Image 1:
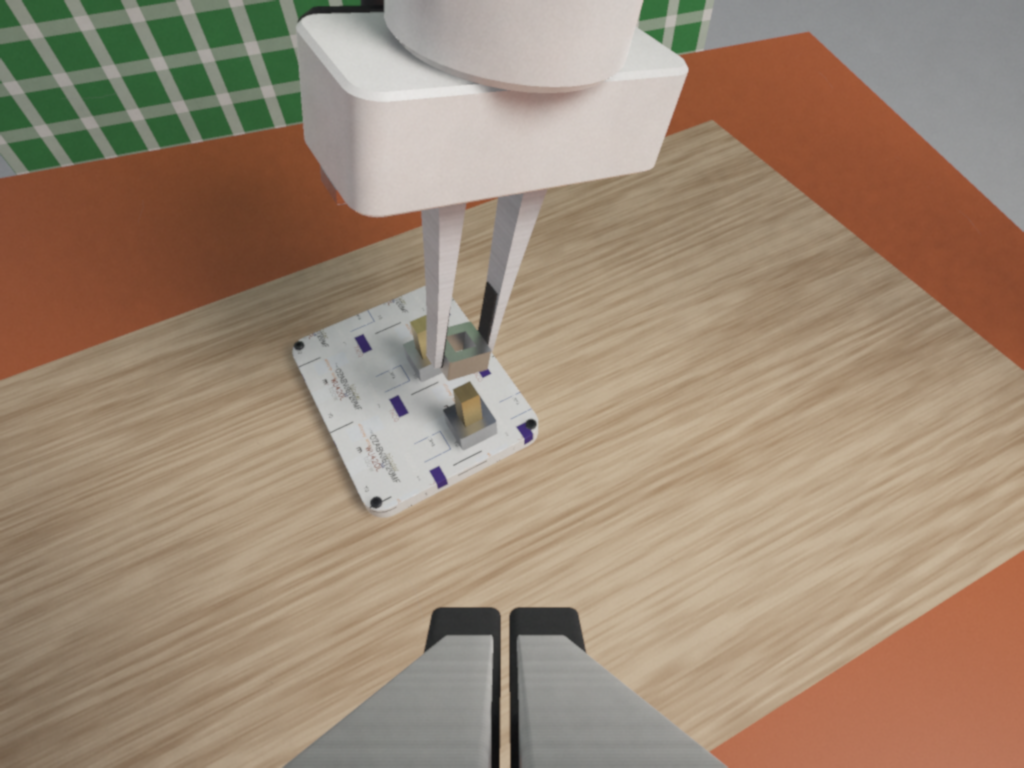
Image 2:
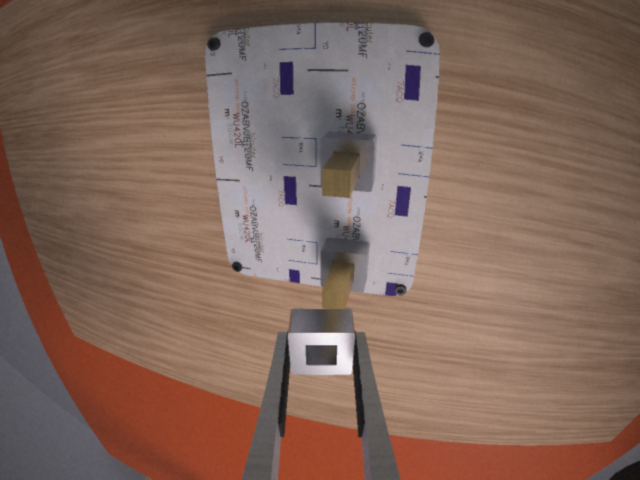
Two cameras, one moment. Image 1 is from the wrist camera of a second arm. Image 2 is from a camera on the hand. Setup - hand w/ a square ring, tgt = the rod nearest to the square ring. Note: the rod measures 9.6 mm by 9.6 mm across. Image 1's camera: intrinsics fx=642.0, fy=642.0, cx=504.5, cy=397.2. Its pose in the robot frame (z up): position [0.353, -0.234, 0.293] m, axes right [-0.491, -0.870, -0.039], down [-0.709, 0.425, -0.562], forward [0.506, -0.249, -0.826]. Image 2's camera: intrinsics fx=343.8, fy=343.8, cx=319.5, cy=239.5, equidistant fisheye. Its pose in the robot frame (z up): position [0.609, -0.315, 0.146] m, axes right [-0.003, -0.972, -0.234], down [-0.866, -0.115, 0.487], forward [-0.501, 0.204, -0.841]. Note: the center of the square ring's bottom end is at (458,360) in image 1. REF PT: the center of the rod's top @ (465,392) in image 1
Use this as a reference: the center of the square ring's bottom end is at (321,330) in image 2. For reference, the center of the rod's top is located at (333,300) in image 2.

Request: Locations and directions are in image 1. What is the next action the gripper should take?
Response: Tilt the square ring's tail end 12° to the left and 5° toward the viewer, pivoting on its leading end. Shift the square ring 1 mm to the right and 3 mm toward the viewer. Then push it straight on.
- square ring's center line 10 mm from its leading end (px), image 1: (460,344)
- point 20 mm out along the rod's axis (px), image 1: (461,366)
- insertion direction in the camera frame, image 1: [0.04, 0.56, 0.83]
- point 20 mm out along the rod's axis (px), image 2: (322,335)
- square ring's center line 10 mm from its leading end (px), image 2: (321,351)
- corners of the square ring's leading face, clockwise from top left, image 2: (290,308), (352,308), (349,349), (293,349)
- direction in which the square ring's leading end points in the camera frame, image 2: [0.00, -0.49, 0.87]
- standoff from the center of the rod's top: 21 mm
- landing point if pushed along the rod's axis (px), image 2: (333,293)
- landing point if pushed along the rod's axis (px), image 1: (462,386)
